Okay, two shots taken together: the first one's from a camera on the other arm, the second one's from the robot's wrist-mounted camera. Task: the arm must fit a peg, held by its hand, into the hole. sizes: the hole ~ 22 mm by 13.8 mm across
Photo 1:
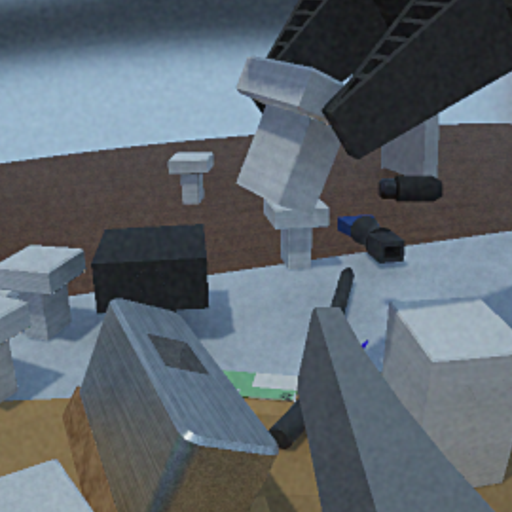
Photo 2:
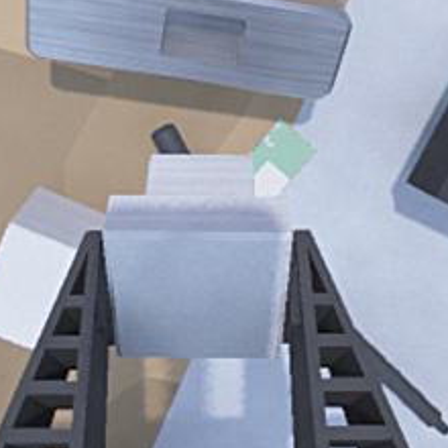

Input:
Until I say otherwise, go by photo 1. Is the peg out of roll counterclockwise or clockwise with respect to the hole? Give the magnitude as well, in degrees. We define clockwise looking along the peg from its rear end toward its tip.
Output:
10° counterclockwise
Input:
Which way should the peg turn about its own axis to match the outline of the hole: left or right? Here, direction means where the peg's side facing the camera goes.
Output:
Left
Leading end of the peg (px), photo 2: (201, 180)
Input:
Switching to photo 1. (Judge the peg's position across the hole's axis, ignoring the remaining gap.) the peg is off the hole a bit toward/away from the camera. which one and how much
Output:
away, 6.0 mm
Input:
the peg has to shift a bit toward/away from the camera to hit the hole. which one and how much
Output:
toward, 6.0 mm
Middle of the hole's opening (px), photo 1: (177, 353)
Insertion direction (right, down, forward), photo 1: [-0.33, 0.90, 0.27]
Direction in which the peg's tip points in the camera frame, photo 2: [0.02, -0.57, 0.82]
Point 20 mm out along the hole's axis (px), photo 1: (201, 291)
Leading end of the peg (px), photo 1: (273, 199)
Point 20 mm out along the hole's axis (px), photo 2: (203, 70)
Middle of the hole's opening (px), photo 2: (202, 38)
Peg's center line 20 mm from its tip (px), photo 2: (199, 241)
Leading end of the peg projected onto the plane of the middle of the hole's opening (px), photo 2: (199, 75)
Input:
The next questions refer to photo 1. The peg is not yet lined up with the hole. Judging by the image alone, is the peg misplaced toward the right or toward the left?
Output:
Toward the right
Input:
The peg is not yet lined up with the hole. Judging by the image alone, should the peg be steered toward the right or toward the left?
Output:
Toward the left
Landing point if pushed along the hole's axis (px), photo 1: (209, 359)
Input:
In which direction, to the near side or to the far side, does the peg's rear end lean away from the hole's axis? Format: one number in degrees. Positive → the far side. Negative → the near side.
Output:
-1
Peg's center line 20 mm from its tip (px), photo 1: (298, 133)
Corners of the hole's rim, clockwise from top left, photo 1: (146, 333), (186, 342), (210, 375), (166, 366)
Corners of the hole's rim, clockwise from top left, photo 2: (166, 7), (247, 20), (237, 66), (159, 54)
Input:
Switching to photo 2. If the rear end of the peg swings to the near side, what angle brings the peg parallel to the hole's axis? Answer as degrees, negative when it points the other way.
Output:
0
